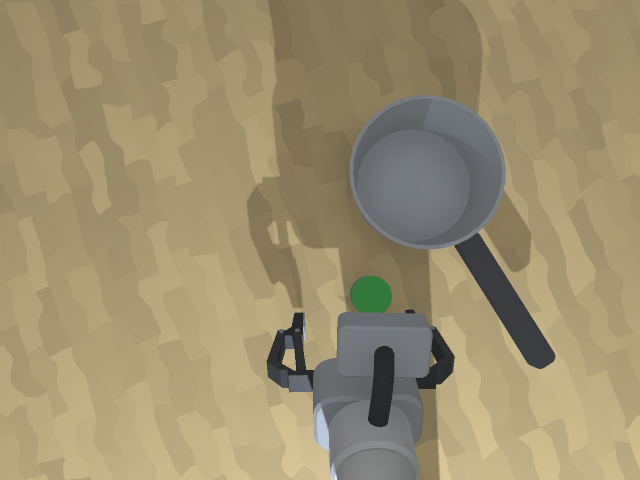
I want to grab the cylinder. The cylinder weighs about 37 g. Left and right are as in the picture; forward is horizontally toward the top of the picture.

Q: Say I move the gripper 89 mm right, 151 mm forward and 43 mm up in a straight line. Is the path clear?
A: No
